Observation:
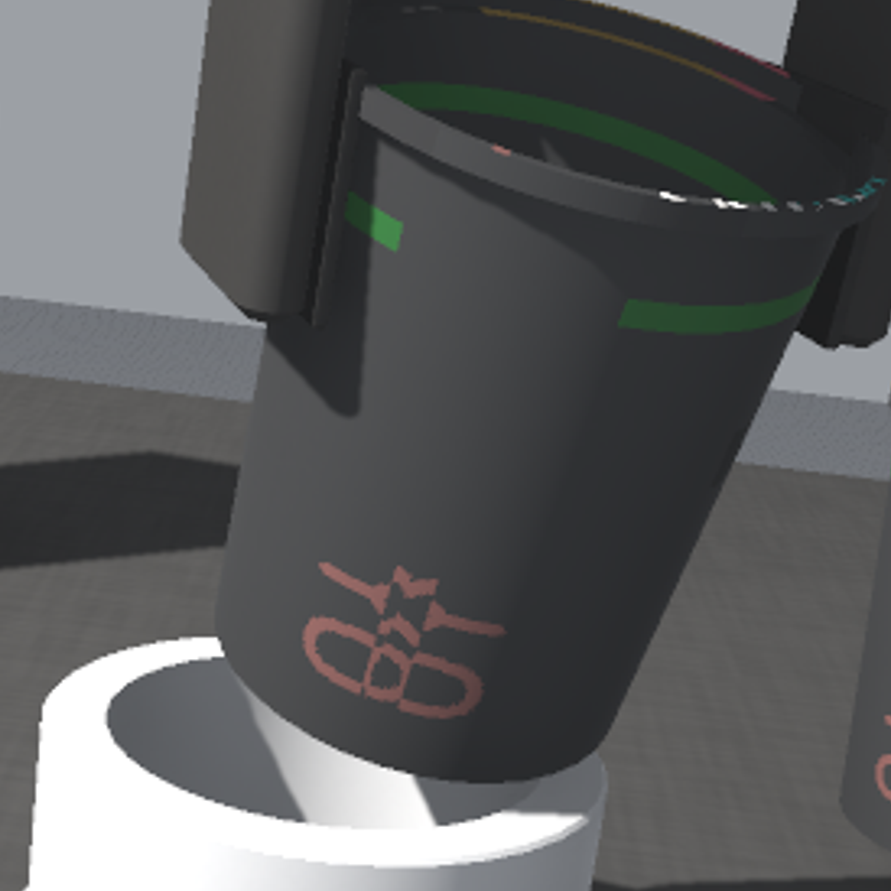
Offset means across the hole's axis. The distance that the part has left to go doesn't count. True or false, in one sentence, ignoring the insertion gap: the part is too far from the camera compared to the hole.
True, it is too far from the camera.
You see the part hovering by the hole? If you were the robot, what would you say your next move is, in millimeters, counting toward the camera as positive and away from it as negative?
+3.1 mm
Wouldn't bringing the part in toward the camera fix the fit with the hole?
Yes
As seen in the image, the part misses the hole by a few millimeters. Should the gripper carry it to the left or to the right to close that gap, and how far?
To the left, 6.8 mm
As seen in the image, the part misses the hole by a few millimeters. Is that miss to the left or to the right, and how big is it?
To the right, 6.8 mm
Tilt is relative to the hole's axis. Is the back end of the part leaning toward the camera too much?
Yes
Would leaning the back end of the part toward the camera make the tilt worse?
Yes
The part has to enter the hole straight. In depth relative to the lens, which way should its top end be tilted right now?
Away from the lens
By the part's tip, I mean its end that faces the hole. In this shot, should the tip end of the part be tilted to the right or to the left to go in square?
It should be tilted to the right.
